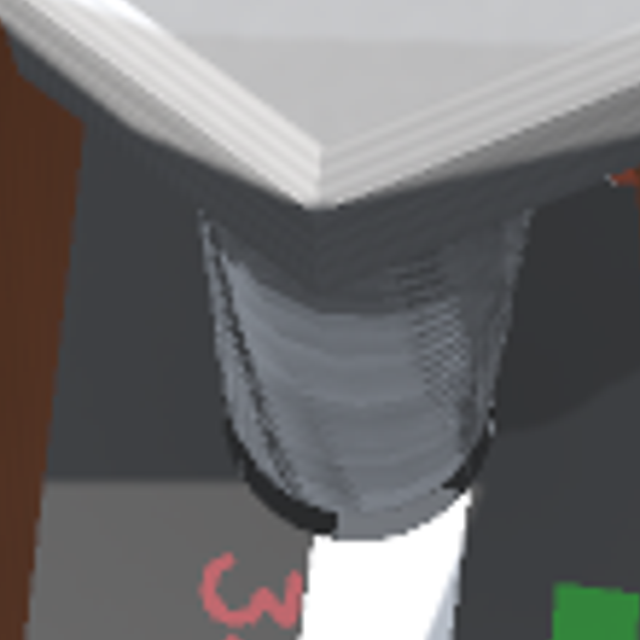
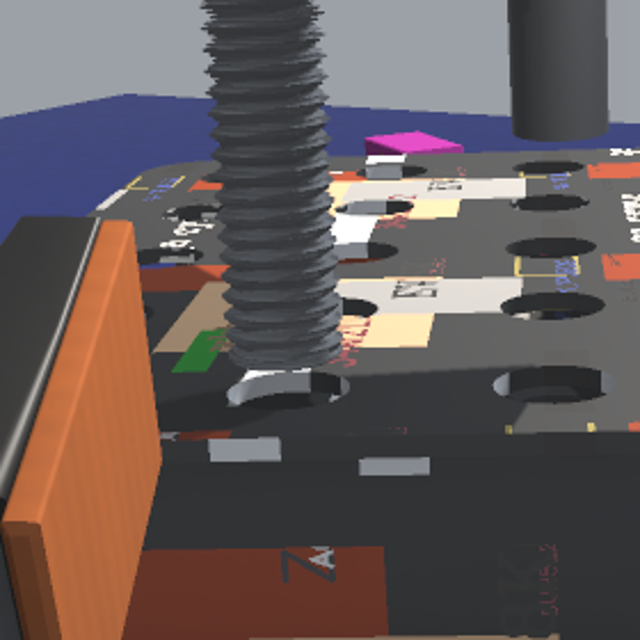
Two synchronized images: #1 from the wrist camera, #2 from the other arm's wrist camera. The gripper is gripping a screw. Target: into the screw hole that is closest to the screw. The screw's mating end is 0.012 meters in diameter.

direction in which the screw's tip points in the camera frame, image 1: [-0.02, 0.34, 0.94]
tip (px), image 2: (285, 355)
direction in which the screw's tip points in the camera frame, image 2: [0.03, 0.95, 0.30]
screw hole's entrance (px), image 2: (288, 389)
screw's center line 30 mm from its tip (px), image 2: (264, 56)
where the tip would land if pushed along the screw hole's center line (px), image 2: (288, 389)
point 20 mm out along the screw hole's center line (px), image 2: (274, 196)
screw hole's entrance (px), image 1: (359, 405)
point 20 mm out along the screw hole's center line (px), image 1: (362, 301)

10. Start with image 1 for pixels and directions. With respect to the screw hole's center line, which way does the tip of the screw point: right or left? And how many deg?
0°

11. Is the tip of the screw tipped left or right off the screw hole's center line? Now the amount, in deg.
0°
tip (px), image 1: (360, 387)
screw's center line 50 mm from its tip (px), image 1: (367, 38)
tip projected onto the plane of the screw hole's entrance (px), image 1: (359, 404)

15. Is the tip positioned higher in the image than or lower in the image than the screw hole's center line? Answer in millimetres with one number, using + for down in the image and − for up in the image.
0.0
